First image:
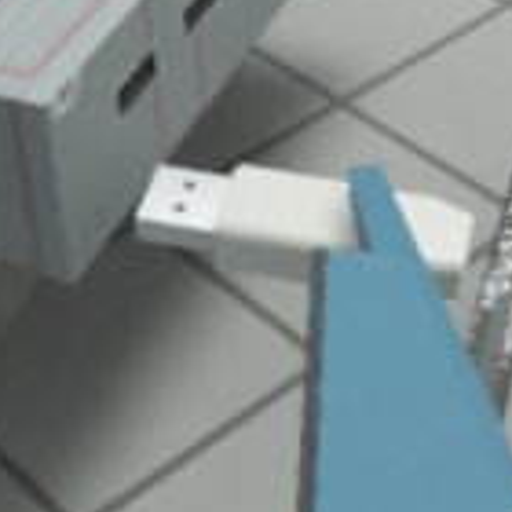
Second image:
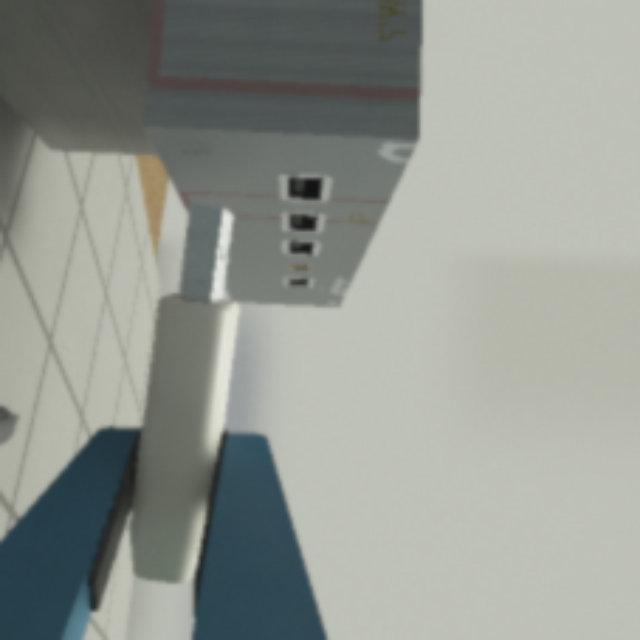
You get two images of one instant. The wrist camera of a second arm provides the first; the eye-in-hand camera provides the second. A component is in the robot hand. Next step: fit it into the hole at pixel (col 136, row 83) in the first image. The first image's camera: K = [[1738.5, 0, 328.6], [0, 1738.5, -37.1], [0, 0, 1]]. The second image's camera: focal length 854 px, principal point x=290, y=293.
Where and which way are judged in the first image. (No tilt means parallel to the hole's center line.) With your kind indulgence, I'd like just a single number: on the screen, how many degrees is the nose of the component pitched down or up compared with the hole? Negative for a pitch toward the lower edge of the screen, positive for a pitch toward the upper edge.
-3°
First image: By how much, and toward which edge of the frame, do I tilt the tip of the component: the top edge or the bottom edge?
3° toward the top edge
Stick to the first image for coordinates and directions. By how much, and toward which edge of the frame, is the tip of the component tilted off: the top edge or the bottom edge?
3° toward the bottom edge
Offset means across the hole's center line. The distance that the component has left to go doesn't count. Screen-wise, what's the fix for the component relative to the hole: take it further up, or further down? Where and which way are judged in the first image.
Take it further up on the screen.
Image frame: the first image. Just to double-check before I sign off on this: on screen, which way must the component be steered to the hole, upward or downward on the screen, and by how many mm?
Upward, 16.8 mm
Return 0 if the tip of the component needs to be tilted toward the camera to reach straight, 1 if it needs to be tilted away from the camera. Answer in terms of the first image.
1
